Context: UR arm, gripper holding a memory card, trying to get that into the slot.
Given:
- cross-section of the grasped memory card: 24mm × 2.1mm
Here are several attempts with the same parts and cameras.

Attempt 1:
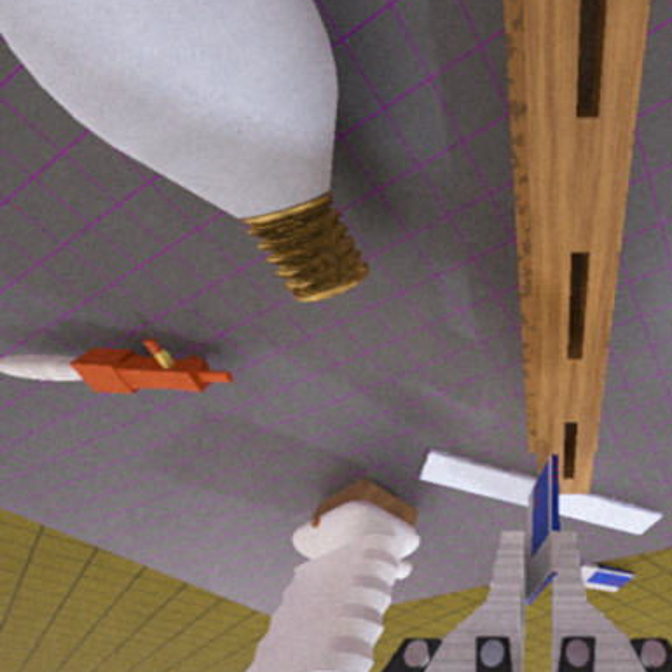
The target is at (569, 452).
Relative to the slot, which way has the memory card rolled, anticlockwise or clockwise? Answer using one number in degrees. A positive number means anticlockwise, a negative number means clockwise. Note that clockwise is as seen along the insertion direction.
-18.1
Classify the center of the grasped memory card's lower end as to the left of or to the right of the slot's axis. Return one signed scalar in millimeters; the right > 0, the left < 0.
-8
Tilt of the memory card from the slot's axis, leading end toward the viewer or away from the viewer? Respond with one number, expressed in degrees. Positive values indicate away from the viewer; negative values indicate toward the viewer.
-3.1
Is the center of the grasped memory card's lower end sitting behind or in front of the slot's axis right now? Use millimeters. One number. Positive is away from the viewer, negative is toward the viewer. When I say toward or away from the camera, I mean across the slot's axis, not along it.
9

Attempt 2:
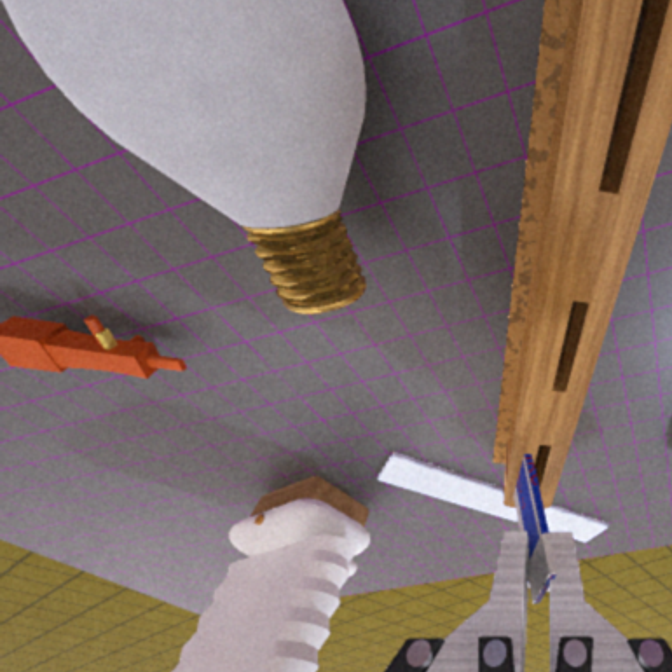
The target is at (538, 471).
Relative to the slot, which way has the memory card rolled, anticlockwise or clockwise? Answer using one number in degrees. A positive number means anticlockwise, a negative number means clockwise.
-0.8
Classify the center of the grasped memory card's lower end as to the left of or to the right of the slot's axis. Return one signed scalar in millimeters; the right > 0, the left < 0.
-5
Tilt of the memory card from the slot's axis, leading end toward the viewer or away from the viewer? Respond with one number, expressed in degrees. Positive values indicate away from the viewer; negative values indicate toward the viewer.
-6.3
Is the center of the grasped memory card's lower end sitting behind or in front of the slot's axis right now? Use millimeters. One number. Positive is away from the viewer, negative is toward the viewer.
-2

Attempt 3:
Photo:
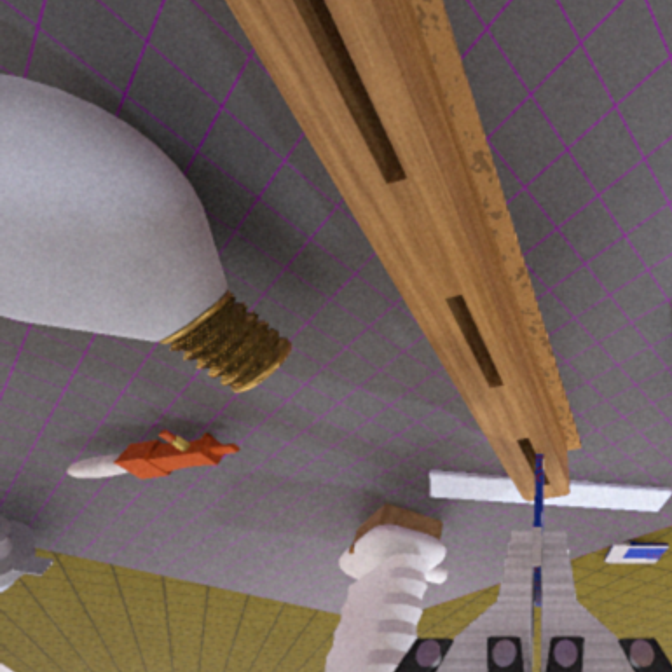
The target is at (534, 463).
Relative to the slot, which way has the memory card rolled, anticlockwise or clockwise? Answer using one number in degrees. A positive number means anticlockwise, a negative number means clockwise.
-13.9
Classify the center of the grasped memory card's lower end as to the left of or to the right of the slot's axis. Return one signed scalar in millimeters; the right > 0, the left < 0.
2
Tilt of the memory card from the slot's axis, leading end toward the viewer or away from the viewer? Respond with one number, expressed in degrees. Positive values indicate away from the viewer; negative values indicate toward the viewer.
4.2
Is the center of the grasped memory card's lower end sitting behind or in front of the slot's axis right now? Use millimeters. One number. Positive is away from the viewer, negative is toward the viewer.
5

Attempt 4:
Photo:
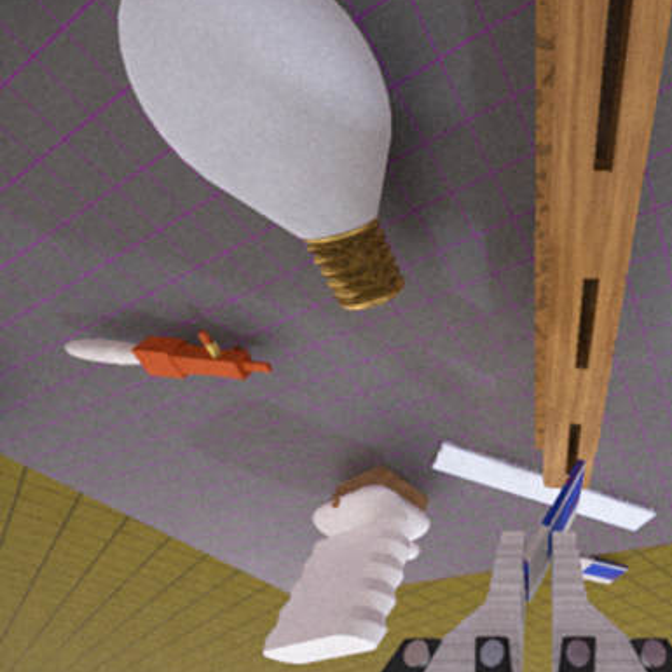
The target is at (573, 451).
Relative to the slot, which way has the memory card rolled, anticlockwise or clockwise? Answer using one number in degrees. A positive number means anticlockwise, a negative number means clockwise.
0.0
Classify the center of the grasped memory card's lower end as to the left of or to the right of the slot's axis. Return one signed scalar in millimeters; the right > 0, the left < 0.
2
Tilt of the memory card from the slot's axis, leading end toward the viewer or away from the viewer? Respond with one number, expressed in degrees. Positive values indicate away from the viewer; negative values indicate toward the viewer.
2.8
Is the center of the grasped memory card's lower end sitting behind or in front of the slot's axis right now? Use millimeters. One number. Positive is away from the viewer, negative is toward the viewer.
2

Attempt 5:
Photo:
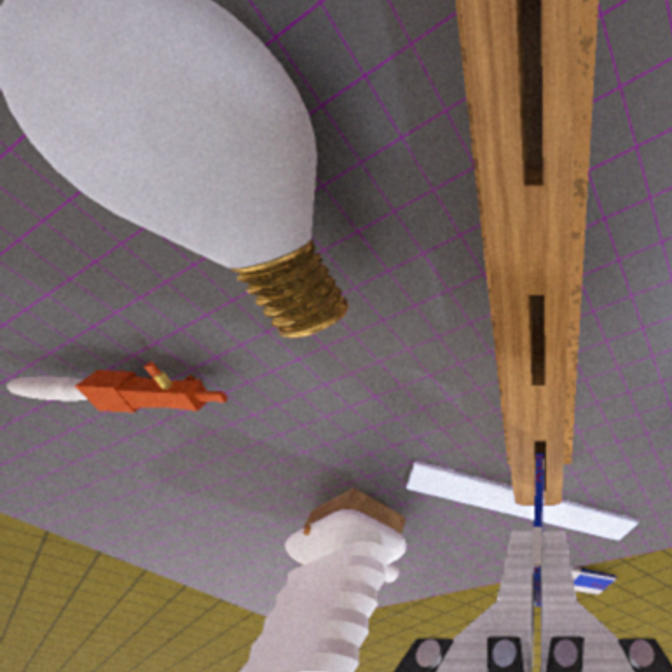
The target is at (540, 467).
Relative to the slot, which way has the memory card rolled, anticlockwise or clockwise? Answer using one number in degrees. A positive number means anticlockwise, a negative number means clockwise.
0.0
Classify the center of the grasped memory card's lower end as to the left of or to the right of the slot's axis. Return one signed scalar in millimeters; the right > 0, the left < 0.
0
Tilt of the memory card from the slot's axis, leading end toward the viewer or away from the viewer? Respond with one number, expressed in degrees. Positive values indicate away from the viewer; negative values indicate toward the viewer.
0.0
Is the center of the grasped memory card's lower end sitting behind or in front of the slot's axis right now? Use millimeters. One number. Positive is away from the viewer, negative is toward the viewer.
0

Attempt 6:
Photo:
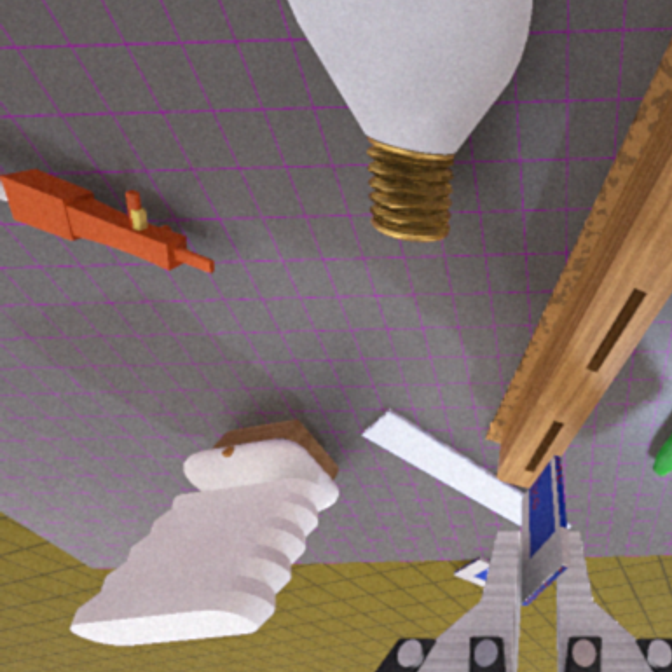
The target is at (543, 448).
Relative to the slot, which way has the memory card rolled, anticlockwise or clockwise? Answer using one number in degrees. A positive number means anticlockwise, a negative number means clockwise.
-2.9
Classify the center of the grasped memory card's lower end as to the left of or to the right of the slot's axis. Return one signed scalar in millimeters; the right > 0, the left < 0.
-1
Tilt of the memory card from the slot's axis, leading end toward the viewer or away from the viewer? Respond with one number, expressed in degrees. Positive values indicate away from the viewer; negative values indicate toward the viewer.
-0.8
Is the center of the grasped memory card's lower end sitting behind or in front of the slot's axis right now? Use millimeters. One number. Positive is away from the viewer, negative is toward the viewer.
2

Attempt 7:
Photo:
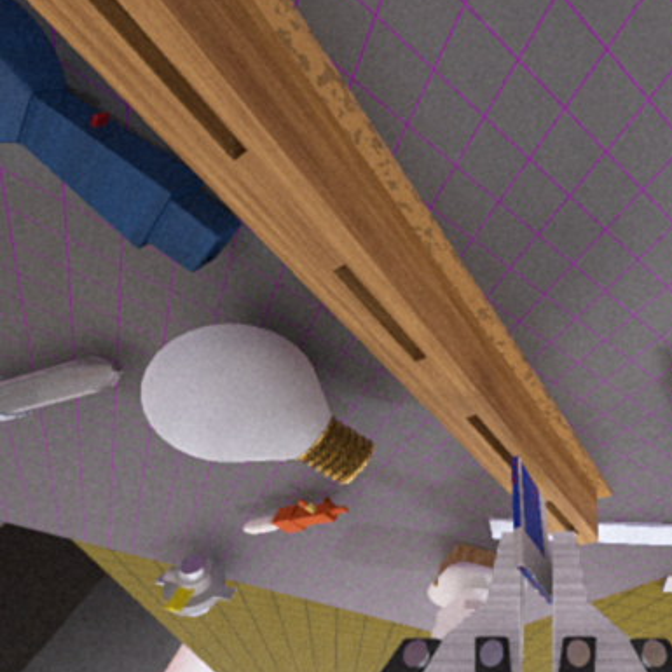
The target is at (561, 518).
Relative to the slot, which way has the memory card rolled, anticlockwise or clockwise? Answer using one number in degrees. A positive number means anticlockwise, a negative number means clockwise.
-7.0
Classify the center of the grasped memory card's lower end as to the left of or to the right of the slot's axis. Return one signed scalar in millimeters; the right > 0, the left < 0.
-12
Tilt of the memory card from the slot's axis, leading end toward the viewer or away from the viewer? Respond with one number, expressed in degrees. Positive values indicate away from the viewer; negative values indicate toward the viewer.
4.4
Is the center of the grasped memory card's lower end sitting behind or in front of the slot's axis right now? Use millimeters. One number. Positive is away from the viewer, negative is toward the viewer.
-28

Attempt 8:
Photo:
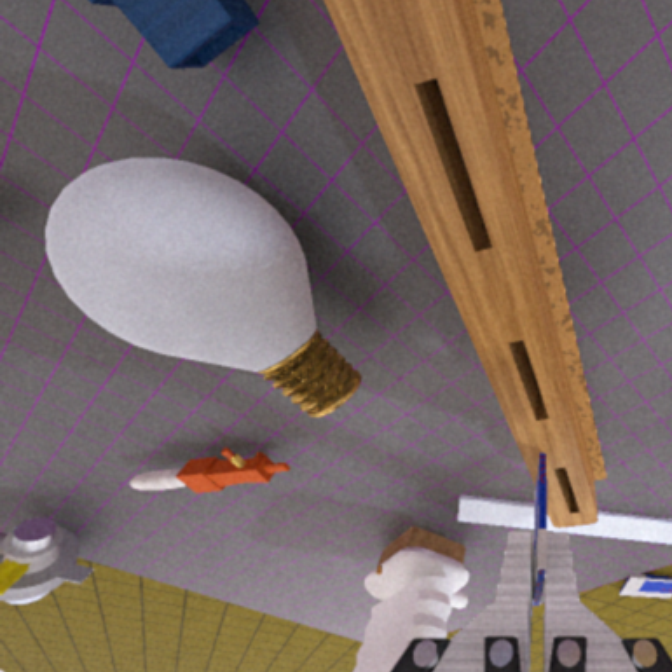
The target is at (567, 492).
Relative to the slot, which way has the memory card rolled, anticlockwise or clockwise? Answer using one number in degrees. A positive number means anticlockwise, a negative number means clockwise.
-17.8
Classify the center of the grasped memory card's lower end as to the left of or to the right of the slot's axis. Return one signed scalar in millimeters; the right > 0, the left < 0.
-9
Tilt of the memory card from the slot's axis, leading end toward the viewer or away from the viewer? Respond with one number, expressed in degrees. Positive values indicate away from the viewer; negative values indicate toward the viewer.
-2.0
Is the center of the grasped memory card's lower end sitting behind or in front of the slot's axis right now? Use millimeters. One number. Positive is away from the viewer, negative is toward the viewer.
-9
